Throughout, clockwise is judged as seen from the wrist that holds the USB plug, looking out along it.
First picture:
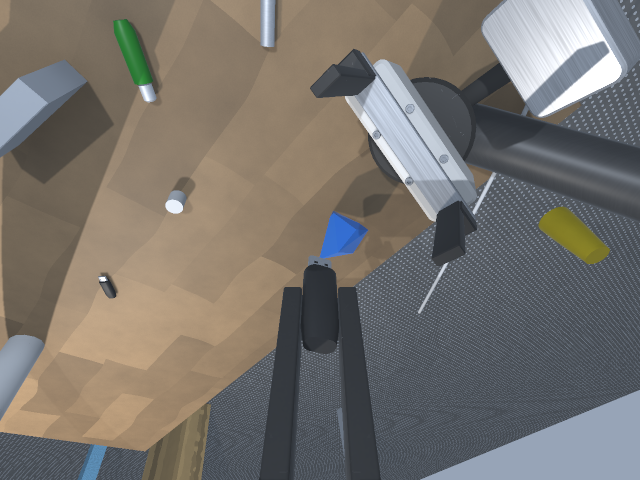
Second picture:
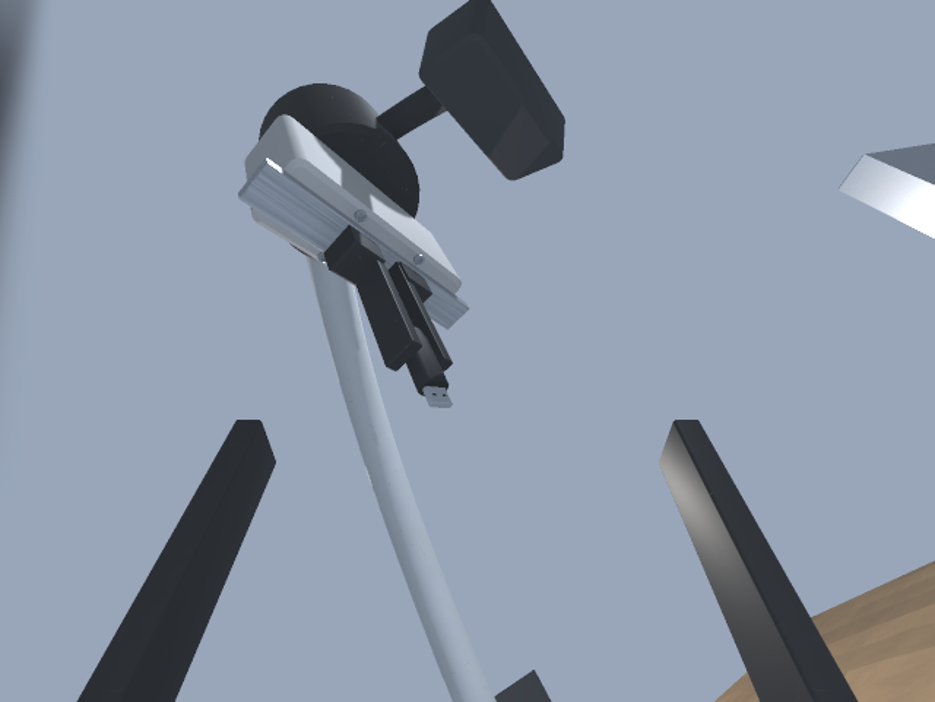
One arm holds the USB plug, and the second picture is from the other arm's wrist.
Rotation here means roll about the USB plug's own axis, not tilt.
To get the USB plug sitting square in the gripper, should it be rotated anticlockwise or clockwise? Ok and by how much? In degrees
20 deg anticlockwise
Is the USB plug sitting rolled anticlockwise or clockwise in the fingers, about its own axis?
clockwise
